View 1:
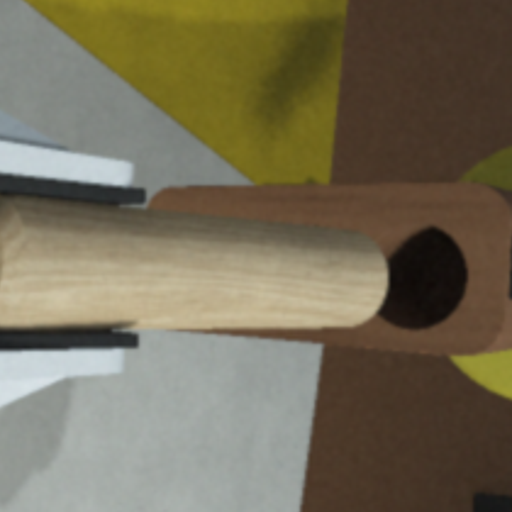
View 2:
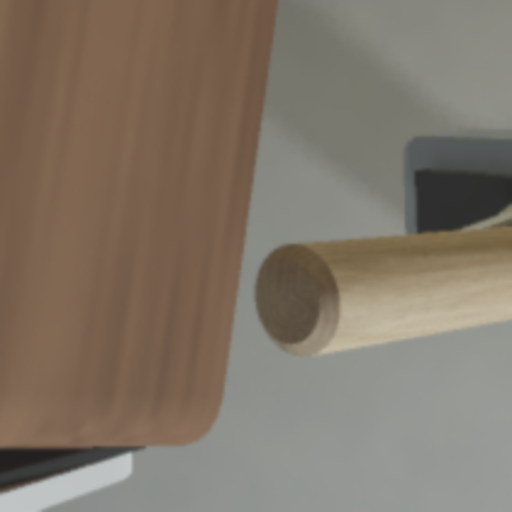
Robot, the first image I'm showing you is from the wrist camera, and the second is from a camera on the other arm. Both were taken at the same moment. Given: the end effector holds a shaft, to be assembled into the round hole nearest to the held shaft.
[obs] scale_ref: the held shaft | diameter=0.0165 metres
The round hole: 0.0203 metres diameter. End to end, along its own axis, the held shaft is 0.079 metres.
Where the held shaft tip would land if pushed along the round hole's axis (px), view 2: (163, 286)

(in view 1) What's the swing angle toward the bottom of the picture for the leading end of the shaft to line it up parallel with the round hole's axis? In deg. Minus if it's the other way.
-1

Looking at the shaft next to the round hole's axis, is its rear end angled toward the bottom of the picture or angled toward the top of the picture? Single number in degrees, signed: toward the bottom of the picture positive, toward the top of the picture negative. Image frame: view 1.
-1
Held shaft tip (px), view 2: (286, 301)
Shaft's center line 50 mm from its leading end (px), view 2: (476, 276)

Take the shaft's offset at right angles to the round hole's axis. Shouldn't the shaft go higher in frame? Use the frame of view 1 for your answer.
Yes

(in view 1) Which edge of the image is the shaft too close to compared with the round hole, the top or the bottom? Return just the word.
bottom

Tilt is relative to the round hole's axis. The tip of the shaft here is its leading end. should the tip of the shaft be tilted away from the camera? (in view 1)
yes

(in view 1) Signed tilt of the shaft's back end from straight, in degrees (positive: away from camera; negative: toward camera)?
+9°
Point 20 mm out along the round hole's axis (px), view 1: (370, 274)
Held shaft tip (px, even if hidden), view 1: (351, 278)
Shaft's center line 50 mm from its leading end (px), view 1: (144, 268)
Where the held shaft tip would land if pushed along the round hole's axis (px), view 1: (405, 279)
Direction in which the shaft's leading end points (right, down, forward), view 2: [-0.79, -0.04, -0.61]
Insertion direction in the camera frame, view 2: [-0.78, -0.20, -0.59]
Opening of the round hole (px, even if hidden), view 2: (158, 297)
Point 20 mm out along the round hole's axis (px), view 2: (260, 308)

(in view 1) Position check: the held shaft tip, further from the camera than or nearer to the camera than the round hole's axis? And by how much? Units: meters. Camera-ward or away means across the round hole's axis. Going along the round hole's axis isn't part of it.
Further, 0.0016 m

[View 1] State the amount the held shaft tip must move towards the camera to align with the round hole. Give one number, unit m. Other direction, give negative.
0.0016
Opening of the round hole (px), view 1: (413, 276)

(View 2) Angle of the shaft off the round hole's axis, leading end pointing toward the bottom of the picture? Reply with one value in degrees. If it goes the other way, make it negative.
9

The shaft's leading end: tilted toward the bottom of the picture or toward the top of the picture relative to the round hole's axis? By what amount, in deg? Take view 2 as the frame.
Down, 9°
